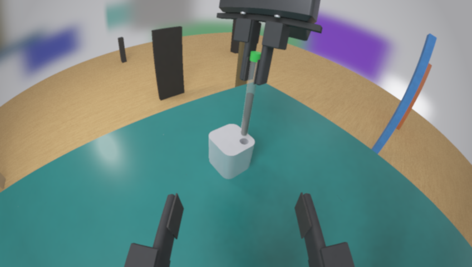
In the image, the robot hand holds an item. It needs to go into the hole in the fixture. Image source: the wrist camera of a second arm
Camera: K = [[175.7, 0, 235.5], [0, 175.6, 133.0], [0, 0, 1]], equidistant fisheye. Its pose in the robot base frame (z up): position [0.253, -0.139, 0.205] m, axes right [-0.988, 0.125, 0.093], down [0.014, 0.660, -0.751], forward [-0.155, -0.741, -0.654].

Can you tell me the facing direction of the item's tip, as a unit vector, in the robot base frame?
[0.00, 0.00, -1.00]

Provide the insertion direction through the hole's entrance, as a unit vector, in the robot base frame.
[0.00, 0.00, -1.00]

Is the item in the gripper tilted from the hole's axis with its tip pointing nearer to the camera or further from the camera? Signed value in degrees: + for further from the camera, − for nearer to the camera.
0

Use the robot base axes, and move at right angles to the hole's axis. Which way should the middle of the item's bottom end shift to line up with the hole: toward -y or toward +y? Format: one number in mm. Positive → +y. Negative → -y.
-2

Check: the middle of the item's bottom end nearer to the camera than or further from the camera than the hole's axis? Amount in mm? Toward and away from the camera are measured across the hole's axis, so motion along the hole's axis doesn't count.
nearer, 2 mm
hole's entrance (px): (244, 141)
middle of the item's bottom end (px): (243, 134)
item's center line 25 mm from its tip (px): (246, 118)
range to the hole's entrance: 22.8 cm
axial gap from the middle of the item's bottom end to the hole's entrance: 14 mm
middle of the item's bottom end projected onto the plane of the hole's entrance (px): (242, 142)
